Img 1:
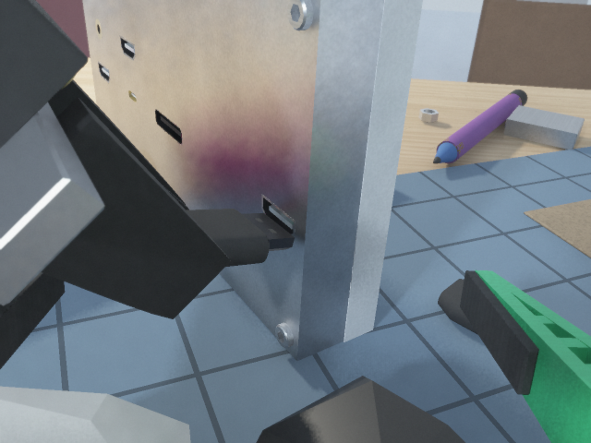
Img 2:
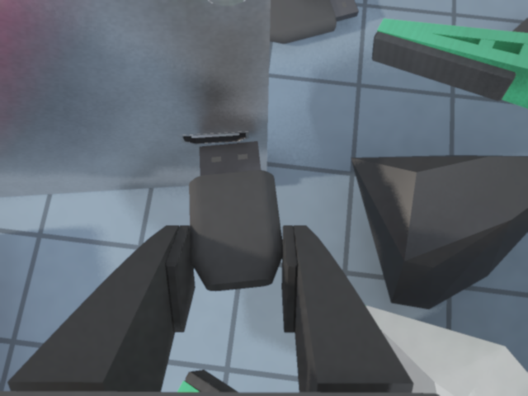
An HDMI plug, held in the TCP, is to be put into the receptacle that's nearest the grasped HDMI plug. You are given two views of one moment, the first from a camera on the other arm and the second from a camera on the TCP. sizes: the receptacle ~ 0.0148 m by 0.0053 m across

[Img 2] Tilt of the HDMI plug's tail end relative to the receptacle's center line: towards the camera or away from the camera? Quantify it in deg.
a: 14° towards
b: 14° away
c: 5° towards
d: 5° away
a
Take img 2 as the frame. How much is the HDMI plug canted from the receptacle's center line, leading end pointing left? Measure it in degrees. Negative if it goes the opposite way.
1
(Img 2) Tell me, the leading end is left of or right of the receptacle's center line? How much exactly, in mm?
Right, 3.3 mm
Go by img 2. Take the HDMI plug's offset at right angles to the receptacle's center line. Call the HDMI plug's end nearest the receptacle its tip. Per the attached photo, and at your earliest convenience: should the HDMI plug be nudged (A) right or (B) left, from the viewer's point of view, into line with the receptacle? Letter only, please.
B
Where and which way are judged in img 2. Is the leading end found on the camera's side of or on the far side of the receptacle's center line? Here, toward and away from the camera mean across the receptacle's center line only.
Far side
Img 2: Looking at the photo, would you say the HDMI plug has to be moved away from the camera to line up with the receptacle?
No
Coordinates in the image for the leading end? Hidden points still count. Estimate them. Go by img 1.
(277,232)
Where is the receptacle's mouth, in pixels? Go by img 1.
(277,218)
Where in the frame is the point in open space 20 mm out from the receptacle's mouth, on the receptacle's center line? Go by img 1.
(206,238)
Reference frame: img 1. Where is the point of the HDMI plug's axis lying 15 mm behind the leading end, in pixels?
(226,236)
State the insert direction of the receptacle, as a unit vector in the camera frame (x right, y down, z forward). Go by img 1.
[0.84, -0.24, 0.49]
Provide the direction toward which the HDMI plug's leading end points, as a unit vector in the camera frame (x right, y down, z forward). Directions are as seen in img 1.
[0.78, -0.04, 0.63]
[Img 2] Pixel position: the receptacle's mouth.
(215,138)
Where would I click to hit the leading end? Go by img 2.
(229,148)
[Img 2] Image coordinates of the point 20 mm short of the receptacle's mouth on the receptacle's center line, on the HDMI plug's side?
(218,220)
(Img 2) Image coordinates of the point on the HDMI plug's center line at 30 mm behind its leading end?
(238,266)
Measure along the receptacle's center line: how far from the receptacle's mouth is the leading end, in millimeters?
1.9 mm
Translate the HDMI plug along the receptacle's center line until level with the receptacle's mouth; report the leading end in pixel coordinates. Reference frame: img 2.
(229,141)
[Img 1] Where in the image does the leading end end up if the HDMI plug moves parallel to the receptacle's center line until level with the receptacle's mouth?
(283,230)
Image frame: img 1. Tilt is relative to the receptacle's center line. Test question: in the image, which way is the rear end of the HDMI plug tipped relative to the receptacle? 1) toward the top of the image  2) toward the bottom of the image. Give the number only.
1
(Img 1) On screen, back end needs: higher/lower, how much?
Lower, 10°
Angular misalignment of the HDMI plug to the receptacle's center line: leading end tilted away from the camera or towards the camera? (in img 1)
Away
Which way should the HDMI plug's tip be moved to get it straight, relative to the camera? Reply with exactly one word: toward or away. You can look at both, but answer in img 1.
toward
